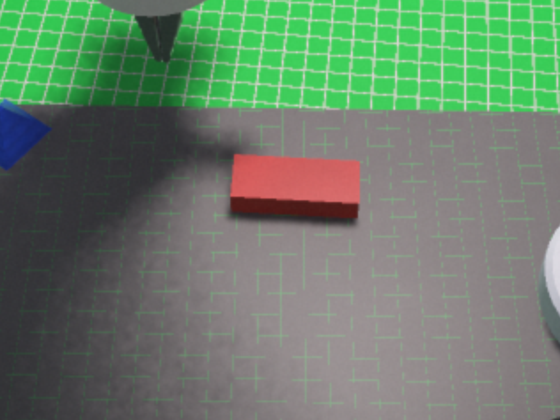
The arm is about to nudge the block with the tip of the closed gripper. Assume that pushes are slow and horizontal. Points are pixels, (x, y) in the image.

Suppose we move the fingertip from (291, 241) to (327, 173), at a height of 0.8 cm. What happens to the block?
It slides, and turns counterclockwise by about 35° (seen from above).

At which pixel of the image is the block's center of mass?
(295, 186)
